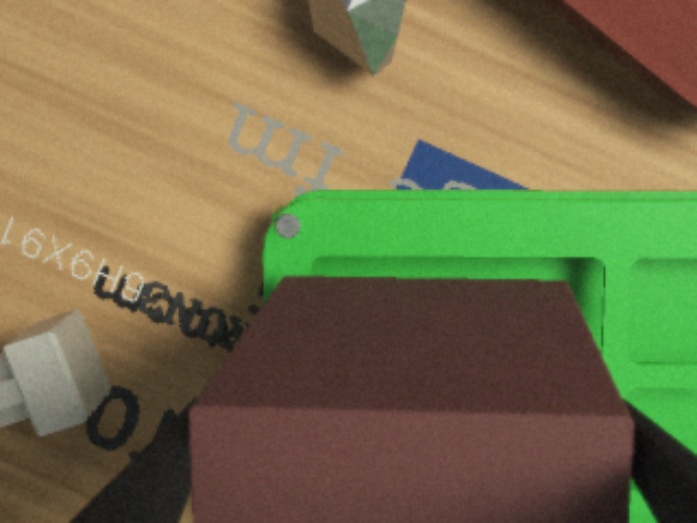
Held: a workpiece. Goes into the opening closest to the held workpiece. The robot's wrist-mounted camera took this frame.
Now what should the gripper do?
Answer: Swing the workpiece's rear end 2.4° right, pivoting on its leading end. Shift the workpiece 0.71 cm right. Then slide it straight in.
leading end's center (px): (423, 323)
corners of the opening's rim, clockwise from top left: (309, 255), (606, 257), (602, 364), (310, 361)
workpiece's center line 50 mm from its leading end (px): (414, 405)
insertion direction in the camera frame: [0.03, -0.17, 0.99]
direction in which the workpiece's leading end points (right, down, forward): [0.07, -0.18, 0.98]

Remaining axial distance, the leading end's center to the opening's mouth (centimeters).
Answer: Hard to tell when looking along the axis: roughly 0.00 to 1.90 cm. A look from the side would help.
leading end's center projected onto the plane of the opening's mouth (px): (422, 312)
